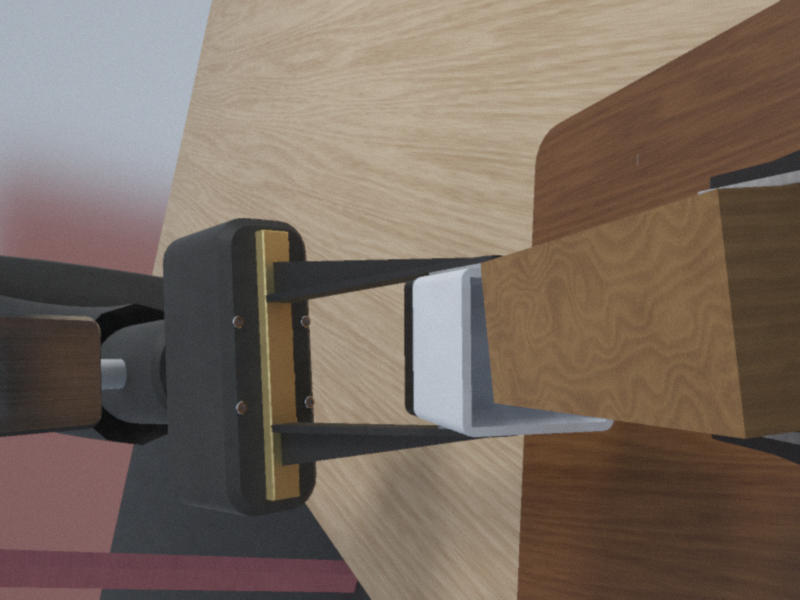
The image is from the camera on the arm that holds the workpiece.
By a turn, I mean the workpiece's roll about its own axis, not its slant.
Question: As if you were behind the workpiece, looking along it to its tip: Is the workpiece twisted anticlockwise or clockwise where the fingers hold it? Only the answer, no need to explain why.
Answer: Anticlockwise
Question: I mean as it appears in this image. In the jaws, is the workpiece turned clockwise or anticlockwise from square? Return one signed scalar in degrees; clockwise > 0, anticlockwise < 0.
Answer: -5
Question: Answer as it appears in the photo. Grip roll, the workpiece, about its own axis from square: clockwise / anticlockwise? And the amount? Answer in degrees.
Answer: Anticlockwise, 5°
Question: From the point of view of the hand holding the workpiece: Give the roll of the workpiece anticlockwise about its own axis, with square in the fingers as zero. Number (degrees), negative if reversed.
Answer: 5
